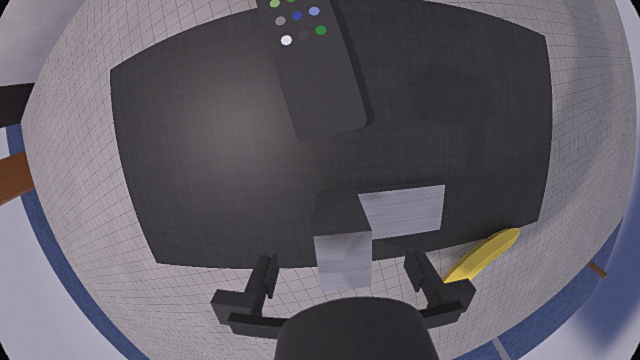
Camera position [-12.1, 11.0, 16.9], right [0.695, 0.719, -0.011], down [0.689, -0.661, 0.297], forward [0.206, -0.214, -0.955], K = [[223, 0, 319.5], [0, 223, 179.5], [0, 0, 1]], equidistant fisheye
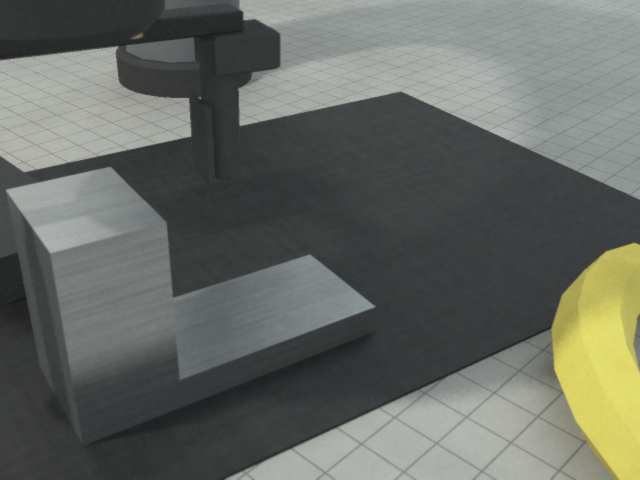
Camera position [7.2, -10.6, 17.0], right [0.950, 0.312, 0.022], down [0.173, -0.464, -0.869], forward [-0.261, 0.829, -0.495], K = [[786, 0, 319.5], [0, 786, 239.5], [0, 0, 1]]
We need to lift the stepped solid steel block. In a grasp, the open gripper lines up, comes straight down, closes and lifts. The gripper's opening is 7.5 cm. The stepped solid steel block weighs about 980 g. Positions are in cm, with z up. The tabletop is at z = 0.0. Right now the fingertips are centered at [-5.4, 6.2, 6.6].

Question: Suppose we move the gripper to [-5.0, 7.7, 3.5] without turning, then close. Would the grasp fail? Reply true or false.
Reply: false
